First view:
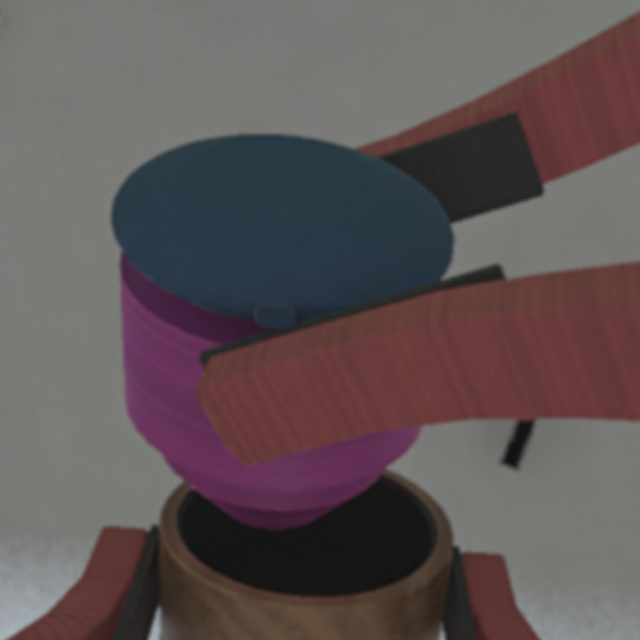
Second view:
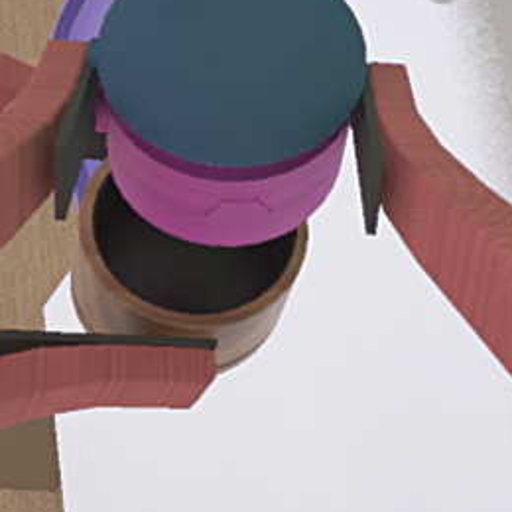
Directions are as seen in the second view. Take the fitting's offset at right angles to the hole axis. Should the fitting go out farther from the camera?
No

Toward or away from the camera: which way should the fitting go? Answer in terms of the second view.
Toward the camera

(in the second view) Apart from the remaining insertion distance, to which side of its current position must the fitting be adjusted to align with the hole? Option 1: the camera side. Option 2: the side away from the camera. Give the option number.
1

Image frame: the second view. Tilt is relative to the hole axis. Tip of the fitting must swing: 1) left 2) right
1

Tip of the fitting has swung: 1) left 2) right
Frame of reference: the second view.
2

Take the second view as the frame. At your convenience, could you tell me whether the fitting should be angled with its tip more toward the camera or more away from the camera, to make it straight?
Toward

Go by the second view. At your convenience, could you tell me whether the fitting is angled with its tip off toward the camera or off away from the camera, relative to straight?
Away

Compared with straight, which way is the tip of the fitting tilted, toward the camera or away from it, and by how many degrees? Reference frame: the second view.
Away from the camera, 2°

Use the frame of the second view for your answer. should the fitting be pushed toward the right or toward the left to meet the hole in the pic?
toward the left
